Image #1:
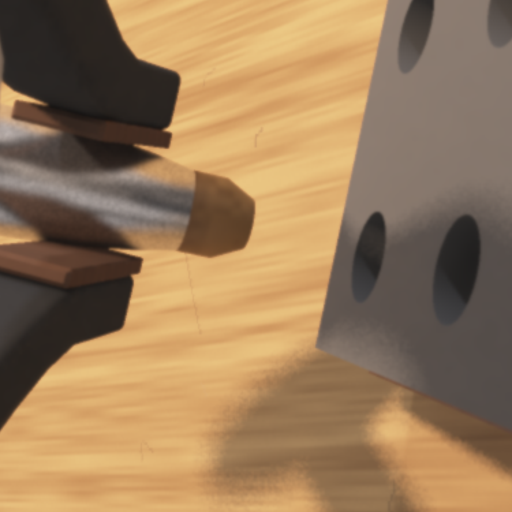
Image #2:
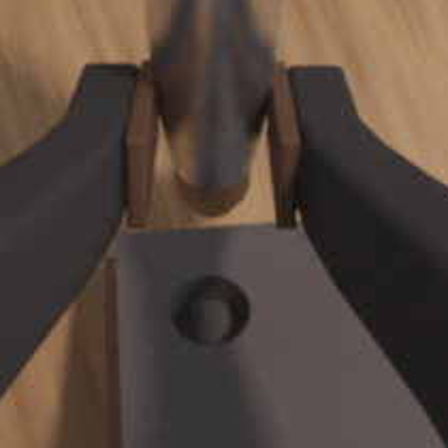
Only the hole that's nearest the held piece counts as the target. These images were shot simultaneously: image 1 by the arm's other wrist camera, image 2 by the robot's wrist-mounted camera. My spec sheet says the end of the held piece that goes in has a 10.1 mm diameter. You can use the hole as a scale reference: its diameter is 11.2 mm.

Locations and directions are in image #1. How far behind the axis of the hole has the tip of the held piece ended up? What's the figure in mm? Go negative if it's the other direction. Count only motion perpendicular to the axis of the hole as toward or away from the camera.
8
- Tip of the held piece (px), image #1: (247, 224)
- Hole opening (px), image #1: (368, 257)
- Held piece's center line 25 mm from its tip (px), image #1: (46, 180)
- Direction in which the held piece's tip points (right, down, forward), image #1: [0.94, 0.21, 0.25]
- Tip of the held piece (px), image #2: (211, 199)
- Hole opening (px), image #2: (209, 309)
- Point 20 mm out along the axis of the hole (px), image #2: (210, 219)
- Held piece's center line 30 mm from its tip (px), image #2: (213, 33)
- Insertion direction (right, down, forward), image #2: [-0.01, 0.72, 0.69]
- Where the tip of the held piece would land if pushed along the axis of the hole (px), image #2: (211, 258)
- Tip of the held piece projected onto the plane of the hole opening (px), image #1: (349, 246)
